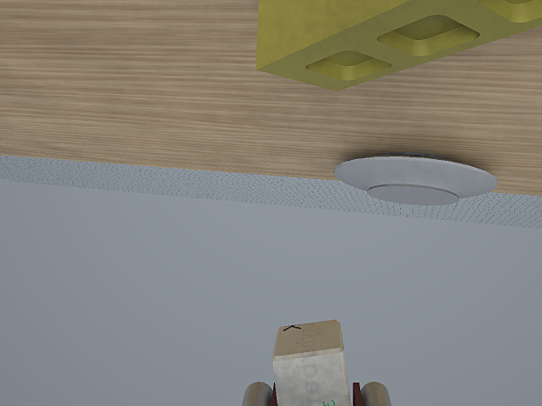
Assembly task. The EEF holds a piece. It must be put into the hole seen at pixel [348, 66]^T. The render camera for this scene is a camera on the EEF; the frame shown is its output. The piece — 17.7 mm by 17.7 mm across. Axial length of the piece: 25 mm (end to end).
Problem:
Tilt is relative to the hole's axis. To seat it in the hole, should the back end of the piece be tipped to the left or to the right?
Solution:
left
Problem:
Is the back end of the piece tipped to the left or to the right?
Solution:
right
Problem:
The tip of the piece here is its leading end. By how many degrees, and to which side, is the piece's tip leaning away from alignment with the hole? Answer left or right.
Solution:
7 degrees, left
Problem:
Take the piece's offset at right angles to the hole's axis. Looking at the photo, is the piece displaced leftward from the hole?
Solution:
Yes
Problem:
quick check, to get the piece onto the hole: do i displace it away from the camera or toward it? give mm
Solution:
away from the camera, 12.1 mm
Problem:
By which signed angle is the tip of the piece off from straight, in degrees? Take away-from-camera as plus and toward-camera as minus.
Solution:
-14°
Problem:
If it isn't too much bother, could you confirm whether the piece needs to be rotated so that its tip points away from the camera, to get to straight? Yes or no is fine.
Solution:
Yes
